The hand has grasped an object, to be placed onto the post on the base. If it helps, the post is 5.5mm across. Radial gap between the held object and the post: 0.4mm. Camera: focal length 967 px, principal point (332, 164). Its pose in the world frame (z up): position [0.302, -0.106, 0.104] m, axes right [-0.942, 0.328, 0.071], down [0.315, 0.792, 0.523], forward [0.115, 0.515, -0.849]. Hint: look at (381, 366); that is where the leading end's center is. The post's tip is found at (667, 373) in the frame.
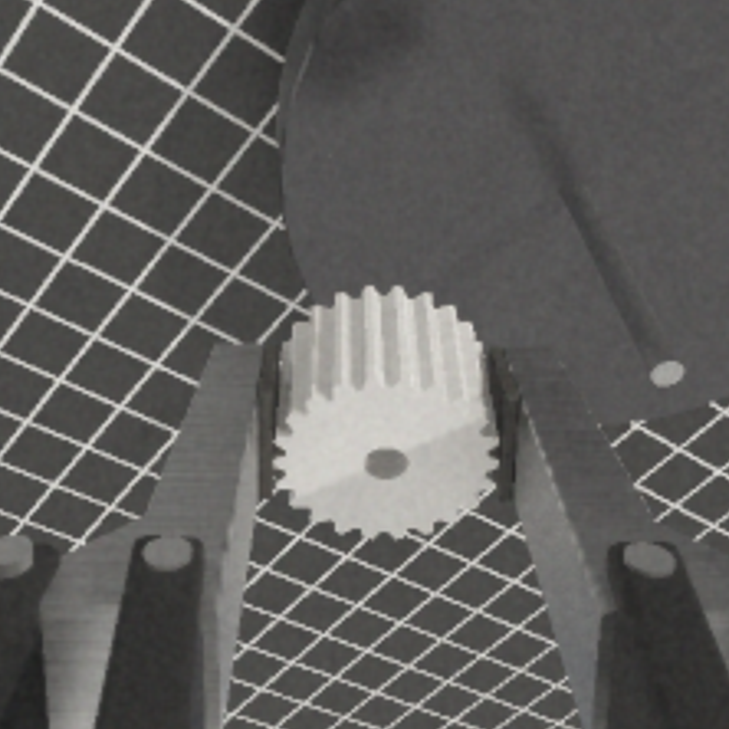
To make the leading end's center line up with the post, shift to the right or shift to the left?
Right

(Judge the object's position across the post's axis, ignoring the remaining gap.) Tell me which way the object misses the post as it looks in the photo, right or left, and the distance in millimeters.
Left, 42.5 millimeters

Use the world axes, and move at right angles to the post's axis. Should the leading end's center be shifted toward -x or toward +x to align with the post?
-x

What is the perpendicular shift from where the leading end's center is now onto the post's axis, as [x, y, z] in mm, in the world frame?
[-42.8, 22.5, 0.0]

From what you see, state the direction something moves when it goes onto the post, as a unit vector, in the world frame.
[0.00, 0.00, -1.00]

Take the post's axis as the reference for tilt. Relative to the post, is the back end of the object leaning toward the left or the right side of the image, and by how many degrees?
Toward the left side, 4.2 degrees

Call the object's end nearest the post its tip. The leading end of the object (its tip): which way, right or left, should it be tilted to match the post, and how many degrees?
Left, 4.2°

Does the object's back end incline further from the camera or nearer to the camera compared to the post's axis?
Nearer

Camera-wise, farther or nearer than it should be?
Nearer

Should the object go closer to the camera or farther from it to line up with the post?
Farther

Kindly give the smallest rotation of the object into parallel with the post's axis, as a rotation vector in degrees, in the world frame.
[-3, -4, 0]

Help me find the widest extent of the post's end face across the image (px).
34 px

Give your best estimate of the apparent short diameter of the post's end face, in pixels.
23 px

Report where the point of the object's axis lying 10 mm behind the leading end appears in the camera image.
(383, 413)

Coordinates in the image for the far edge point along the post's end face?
(670, 384)

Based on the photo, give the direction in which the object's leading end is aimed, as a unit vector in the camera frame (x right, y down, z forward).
[0.01, -0.51, 0.86]

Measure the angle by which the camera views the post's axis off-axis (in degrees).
48.8 degrees

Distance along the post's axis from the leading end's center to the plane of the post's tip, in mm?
2.6 mm

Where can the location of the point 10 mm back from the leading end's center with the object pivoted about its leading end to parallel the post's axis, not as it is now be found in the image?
(389, 414)

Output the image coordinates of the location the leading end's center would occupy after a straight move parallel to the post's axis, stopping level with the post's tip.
(379, 355)

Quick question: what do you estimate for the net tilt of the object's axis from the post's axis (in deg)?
4.9 degrees
